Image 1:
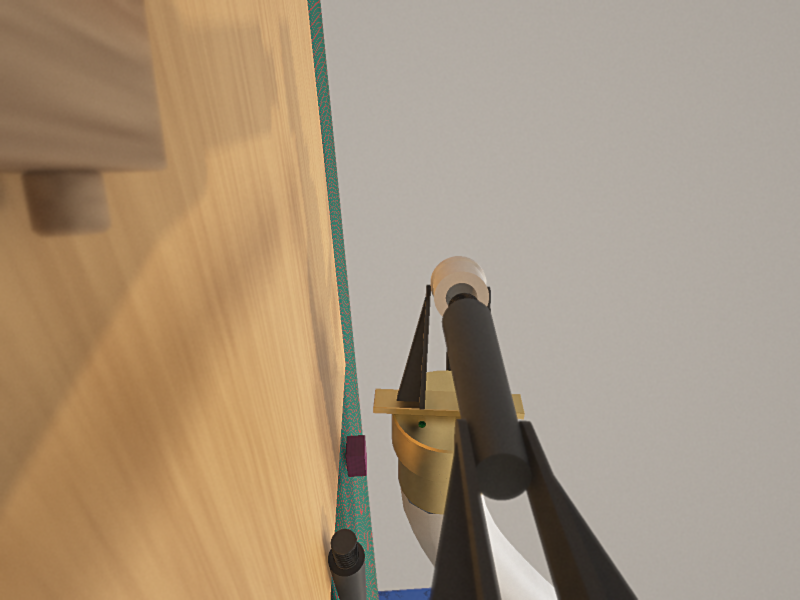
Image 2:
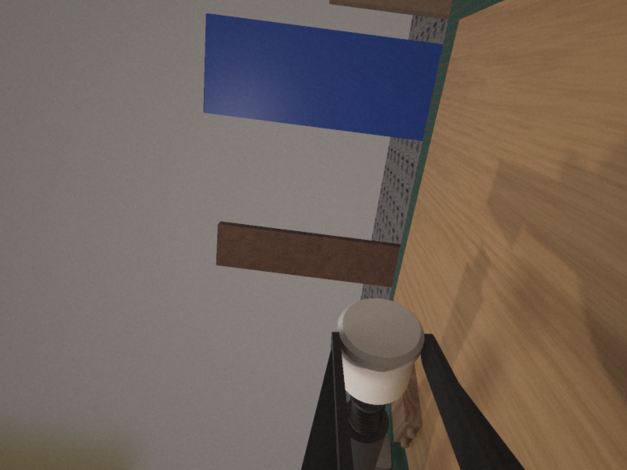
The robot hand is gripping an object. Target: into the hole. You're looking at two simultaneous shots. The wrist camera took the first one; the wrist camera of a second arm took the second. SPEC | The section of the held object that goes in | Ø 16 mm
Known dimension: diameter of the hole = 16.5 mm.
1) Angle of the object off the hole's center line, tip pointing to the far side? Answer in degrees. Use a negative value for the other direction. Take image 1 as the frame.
0
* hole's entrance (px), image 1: (461, 297)
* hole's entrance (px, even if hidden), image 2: (372, 371)
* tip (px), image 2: (368, 395)
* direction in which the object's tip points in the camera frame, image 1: [0.04, -0.33, 0.94]
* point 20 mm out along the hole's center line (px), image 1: (464, 311)
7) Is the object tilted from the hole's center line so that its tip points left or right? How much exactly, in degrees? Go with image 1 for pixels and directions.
0 degrees
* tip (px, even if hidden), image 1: (463, 307)
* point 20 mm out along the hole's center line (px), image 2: (367, 399)
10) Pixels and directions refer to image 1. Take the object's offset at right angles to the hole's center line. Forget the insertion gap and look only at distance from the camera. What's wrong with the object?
Too close to the camera.
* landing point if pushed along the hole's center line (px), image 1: (460, 294)
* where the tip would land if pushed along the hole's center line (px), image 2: (373, 367)
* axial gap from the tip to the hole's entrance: 19.7 mm
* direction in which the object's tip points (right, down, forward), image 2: [0.02, -0.82, -0.58]
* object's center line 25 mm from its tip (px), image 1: (468, 327)
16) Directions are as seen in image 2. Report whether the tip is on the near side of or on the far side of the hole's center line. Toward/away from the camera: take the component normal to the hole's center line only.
far side
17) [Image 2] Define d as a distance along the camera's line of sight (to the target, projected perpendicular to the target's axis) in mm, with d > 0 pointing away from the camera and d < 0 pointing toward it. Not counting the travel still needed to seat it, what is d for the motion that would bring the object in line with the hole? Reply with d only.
-2.1
